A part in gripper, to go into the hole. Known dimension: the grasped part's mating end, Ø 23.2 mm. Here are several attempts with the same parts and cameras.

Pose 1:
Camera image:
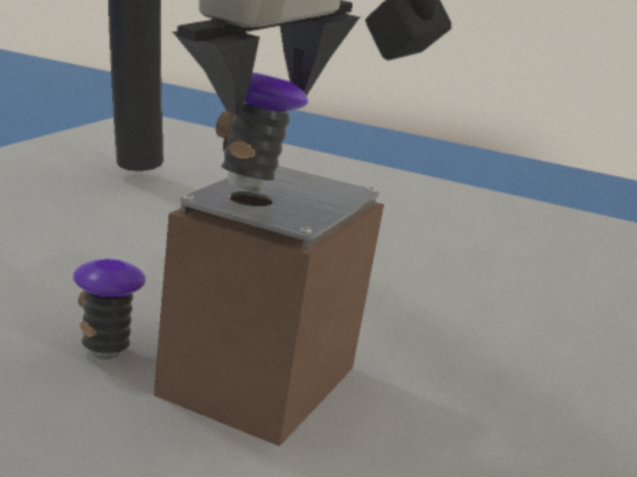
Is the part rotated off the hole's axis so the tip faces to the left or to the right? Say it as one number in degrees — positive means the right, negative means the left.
-7
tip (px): (244, 186)
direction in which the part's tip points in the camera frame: [-0.23, 0.93, 0.28]

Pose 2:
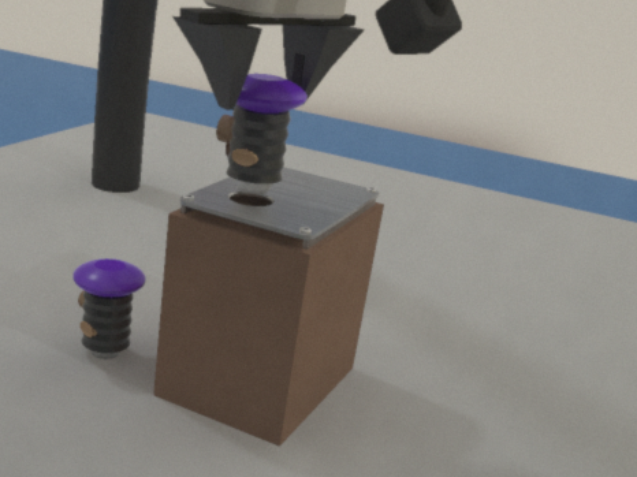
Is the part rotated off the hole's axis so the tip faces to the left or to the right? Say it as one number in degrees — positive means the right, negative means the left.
0
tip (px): (252, 189)
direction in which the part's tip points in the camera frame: [-0.10, 0.91, 0.40]

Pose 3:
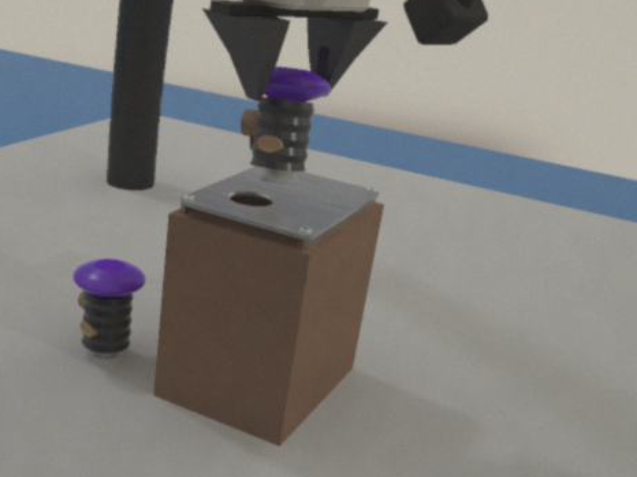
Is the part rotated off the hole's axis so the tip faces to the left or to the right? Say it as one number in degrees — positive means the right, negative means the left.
0
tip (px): (275, 181)
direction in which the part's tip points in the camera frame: [-0.12, 0.97, 0.23]

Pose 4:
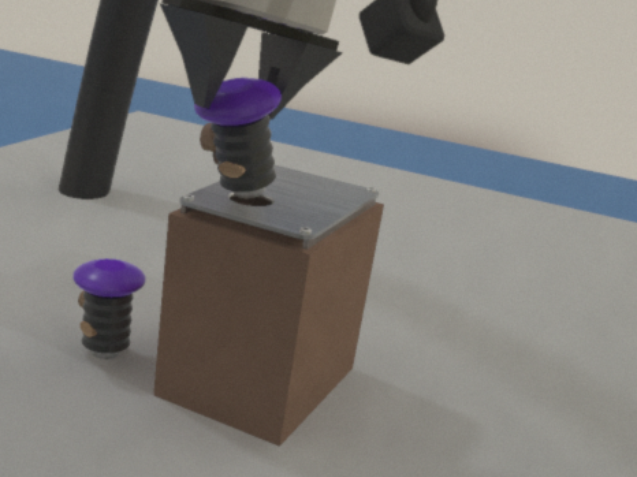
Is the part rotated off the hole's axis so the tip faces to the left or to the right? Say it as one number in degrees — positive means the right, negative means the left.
13
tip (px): (249, 190)
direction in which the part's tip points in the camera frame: [0.14, 0.80, 0.58]
